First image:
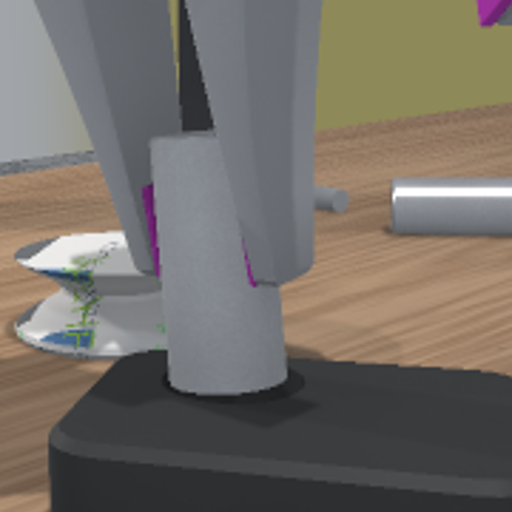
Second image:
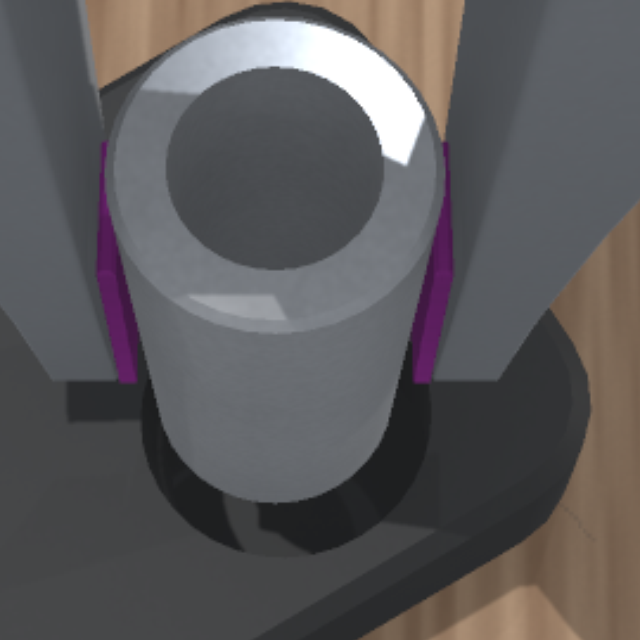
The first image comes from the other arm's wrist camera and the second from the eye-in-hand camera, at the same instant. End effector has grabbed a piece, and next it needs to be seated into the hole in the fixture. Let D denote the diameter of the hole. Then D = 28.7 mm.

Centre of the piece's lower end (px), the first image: (228, 378)
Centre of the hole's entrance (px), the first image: (232, 380)
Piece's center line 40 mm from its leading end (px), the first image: (211, 178)
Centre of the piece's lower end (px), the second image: (275, 388)
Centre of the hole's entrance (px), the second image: (285, 414)
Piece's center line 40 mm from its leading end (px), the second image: (275, 221)
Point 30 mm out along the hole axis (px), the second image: (255, 307)
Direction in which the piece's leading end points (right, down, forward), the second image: [0.00, 0.20, 0.98]
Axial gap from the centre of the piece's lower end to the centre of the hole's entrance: 1.1 mm
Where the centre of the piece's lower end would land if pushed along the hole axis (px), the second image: (275, 391)
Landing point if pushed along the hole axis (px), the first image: (228, 383)
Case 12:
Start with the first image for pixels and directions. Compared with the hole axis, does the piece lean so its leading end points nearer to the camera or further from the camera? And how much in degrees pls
Nearer, 3.2 degrees
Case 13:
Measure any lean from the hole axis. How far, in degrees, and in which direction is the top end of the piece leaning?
3.7° to the left
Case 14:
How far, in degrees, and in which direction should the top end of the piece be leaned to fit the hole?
3.7° to the right
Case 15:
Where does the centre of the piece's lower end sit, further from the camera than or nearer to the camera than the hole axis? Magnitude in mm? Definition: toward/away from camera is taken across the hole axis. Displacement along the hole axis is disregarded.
Nearer, 2.4 mm
